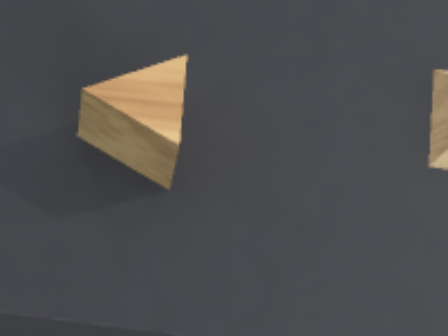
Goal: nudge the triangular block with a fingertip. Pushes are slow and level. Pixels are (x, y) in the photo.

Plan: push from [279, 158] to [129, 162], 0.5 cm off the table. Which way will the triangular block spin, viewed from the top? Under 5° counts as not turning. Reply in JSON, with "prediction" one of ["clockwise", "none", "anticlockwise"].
{"prediction": "clockwise"}
